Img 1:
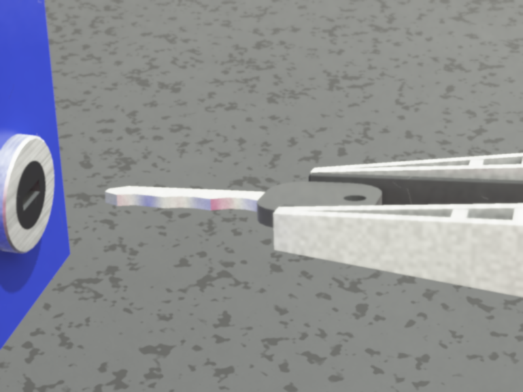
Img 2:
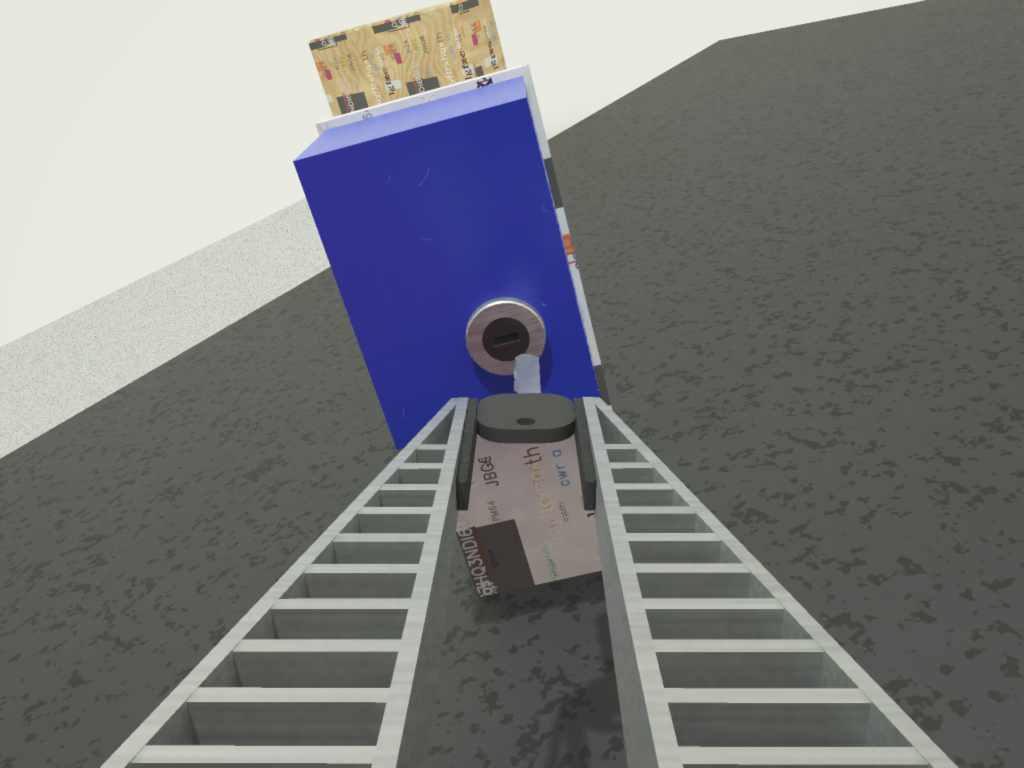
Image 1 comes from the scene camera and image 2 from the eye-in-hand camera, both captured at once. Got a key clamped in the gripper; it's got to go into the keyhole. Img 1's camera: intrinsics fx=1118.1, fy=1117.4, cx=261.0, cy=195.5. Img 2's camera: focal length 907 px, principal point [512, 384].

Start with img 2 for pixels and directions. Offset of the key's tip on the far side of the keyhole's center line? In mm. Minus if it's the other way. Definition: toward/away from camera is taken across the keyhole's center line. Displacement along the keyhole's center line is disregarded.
0.0
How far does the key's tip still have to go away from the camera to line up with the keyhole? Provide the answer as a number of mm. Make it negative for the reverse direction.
0.0
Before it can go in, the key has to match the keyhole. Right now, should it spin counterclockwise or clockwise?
counterclockwise
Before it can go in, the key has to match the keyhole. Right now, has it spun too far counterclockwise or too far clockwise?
clockwise
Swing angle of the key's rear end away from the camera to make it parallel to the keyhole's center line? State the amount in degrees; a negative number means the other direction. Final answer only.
5
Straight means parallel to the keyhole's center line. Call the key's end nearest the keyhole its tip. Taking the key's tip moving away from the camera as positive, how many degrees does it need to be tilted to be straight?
-5°
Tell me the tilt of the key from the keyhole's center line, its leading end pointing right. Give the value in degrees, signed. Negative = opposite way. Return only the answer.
1
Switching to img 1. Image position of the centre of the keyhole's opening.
[31, 195]
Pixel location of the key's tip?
[107, 195]
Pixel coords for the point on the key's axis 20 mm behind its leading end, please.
[210, 200]
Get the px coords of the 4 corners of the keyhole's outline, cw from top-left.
[38, 179], [39, 191], [23, 211], [22, 198]
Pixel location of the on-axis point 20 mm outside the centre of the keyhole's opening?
[134, 208]
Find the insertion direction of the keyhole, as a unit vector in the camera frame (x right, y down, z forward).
[-0.97, -0.12, 0.21]
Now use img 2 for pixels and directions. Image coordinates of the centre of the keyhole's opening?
[505, 339]
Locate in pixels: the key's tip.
[525, 357]
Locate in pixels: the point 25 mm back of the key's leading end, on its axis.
[525, 392]
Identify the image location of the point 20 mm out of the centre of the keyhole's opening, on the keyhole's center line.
[506, 369]
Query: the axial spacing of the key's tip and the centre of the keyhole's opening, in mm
12.9
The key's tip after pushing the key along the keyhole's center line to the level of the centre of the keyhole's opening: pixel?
[524, 338]
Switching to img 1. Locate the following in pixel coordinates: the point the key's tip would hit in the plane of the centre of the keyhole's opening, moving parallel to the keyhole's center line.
[42, 187]
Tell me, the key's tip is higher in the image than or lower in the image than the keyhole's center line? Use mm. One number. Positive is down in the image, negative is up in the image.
-1.6
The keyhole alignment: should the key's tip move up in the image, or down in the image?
Down
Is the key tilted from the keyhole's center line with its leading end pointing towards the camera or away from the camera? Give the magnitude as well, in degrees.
3° away
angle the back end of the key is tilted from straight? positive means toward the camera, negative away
+3°
